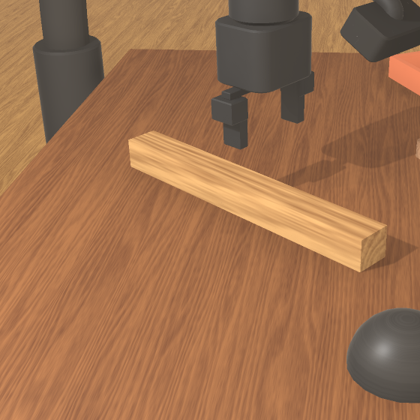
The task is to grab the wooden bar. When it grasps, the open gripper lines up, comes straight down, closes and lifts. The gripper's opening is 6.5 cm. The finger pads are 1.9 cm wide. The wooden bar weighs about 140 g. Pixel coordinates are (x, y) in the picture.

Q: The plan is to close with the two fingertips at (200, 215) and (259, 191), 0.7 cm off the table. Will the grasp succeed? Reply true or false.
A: true
